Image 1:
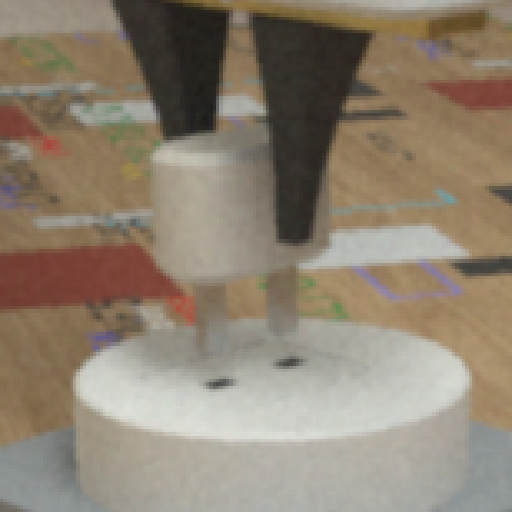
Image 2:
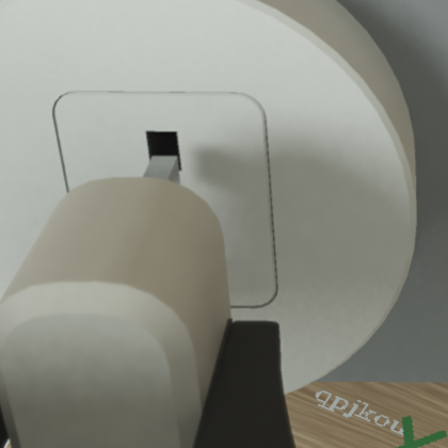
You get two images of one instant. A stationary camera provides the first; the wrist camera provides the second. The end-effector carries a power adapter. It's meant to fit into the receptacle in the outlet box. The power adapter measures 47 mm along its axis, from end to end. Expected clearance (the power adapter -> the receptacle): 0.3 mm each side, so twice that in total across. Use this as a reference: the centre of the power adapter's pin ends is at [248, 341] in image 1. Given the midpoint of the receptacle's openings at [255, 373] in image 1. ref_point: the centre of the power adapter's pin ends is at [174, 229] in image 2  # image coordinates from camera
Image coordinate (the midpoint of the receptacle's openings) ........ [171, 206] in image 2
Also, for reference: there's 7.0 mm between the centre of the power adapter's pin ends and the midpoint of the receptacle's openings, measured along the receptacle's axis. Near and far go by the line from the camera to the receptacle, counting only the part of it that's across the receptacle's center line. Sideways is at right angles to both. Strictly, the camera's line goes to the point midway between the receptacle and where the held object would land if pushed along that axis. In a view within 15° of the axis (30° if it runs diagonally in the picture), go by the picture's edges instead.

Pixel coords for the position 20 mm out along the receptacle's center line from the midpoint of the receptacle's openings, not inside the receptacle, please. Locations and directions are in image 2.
[141, 274]
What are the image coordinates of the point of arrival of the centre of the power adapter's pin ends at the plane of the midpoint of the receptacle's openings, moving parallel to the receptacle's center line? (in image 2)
[183, 207]
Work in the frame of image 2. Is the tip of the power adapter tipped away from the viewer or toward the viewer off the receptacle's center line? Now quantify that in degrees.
away, 1°
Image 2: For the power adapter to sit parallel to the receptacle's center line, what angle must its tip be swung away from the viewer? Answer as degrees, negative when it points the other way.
-1
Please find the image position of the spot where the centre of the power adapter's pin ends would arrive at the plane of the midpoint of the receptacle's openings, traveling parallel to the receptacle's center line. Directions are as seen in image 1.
[249, 371]
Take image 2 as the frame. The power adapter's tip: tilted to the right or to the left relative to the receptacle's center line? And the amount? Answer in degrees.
left, 2°
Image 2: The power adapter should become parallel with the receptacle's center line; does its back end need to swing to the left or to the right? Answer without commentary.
left
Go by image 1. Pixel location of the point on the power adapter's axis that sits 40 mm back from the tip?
[241, 169]
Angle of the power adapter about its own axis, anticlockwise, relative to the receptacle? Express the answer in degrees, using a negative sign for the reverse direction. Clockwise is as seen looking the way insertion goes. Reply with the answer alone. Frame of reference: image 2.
0
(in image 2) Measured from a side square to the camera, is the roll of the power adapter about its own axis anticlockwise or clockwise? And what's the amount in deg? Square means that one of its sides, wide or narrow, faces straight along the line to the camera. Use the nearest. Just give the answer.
anticlockwise, 22°
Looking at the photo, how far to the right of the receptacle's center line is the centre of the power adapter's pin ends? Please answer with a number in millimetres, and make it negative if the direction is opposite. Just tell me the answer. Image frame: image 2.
2
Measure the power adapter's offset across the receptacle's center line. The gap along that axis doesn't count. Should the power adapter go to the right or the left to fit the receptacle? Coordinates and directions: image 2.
It should go to the left.
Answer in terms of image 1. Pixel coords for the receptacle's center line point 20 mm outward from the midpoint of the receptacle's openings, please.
[254, 288]
